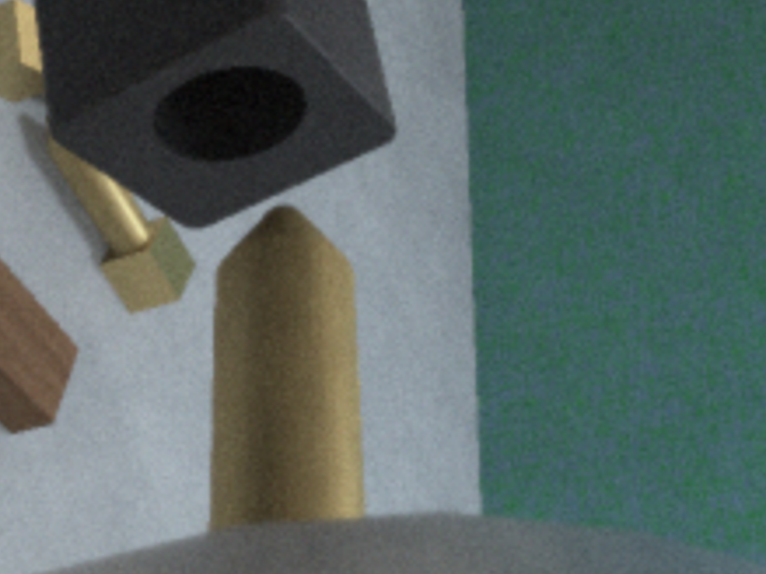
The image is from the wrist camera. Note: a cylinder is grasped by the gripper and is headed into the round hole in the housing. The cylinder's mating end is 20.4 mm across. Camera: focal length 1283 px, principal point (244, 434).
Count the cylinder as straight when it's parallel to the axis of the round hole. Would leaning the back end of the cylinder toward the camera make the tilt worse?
Yes
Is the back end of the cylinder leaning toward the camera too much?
Yes
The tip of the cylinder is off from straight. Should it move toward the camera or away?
toward
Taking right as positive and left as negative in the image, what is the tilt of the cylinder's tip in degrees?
8.2°
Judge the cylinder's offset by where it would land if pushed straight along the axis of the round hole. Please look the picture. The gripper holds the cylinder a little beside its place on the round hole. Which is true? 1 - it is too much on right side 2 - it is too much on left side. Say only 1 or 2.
1
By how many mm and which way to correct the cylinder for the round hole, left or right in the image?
5.3 mm left
